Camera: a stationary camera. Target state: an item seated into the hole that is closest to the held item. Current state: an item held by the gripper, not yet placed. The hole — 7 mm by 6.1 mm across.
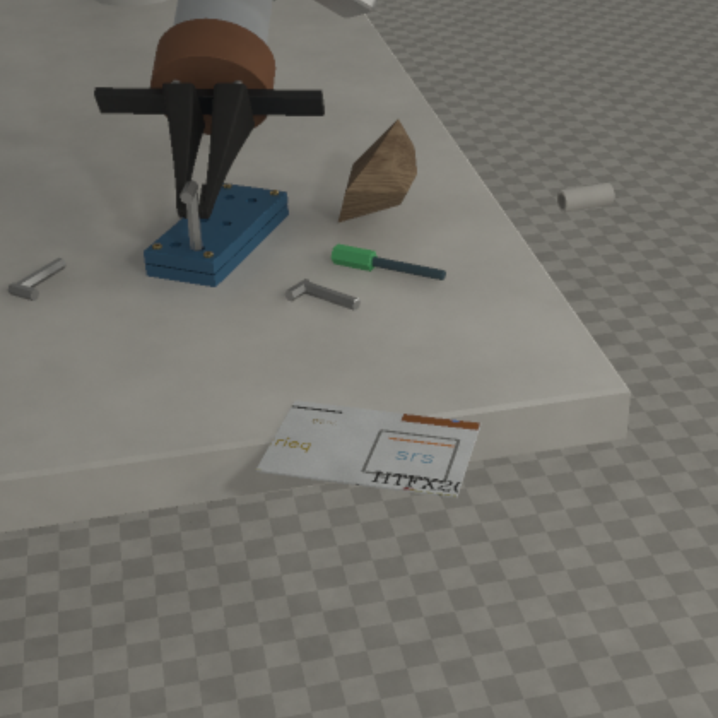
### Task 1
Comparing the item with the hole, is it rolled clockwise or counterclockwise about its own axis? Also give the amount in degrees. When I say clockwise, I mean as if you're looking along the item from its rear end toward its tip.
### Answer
Unclear from this view: probably between 20° clockwise and 43° counterclockwise. A closer look or another angle would help.
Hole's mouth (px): (198, 248)
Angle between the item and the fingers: 61°
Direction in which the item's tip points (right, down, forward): [-0.02, 0.85, 0.53]
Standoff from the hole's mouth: 1.1 mm
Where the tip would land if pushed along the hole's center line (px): (196, 250)
